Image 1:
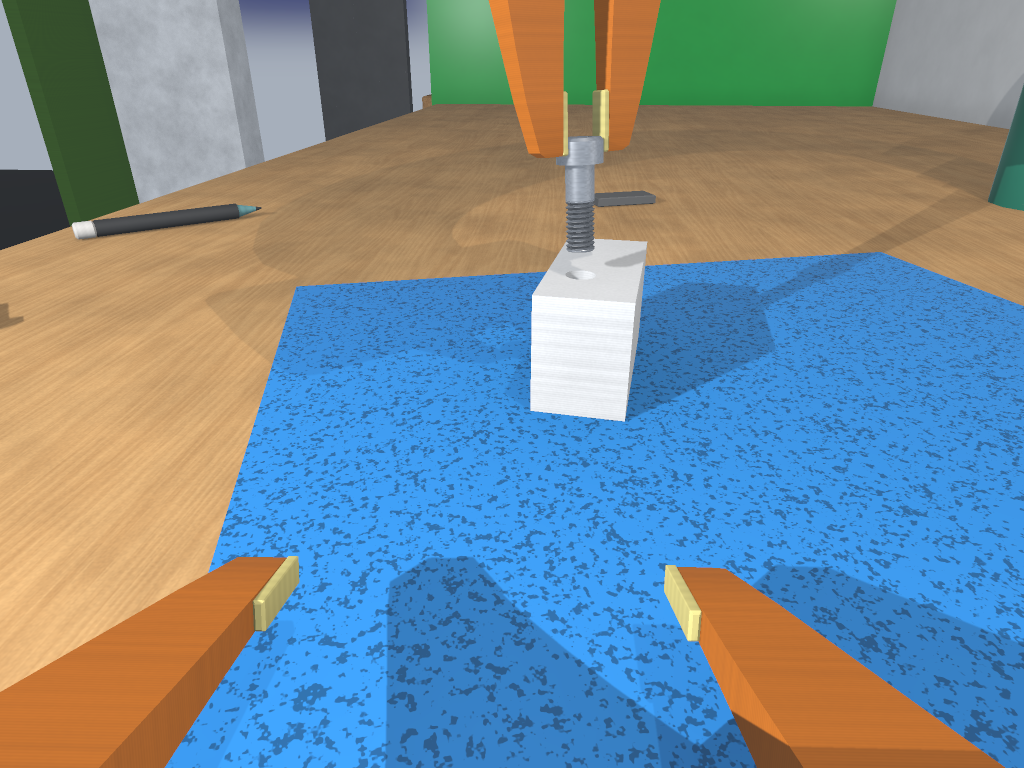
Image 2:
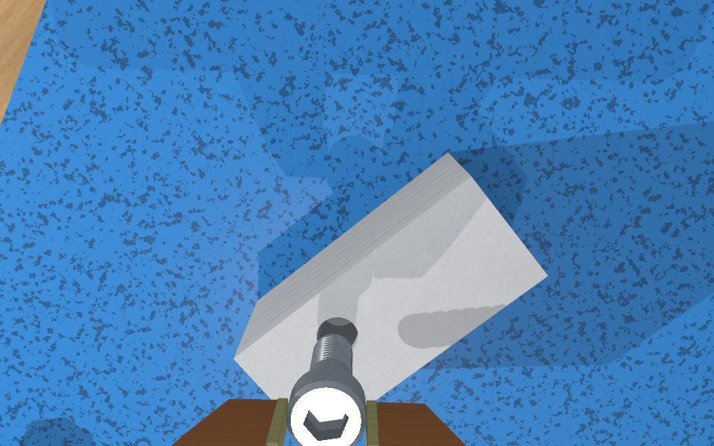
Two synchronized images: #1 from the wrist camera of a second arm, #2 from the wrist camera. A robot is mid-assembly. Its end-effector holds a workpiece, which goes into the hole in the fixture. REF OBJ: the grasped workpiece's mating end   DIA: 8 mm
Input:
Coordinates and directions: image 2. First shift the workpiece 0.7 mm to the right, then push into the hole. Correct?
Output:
No. Tilt the workpiece's back end 5° away from the viewer, pivoting on its tip. Then make that move, and guide it straight in.
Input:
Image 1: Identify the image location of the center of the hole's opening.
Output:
(580, 274)
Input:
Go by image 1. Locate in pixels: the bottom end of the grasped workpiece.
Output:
(580, 249)
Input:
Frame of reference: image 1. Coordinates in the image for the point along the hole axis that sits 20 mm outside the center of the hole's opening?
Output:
(584, 202)
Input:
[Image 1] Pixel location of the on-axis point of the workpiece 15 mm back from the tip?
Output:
(579, 193)
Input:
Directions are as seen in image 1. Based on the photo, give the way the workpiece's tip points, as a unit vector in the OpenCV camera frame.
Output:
[0.05, 0.92, 0.39]
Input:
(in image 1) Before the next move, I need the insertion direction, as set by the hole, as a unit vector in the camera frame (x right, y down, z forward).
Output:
[0.00, 0.89, 0.45]
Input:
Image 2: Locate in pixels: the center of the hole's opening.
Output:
(337, 336)
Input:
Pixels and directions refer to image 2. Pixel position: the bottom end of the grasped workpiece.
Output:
(333, 352)
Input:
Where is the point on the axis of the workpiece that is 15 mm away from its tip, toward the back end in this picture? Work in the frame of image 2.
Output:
(329, 383)
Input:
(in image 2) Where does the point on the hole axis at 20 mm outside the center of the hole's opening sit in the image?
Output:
(334, 382)
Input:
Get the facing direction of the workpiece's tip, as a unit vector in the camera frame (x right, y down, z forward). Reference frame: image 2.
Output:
[0.00, -0.17, 0.99]
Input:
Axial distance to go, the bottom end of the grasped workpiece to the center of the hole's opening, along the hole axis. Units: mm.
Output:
7.3 mm
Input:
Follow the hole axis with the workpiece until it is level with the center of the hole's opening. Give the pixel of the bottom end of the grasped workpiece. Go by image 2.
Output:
(334, 336)
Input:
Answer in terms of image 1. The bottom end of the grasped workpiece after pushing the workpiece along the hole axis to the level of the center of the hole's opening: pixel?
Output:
(579, 275)
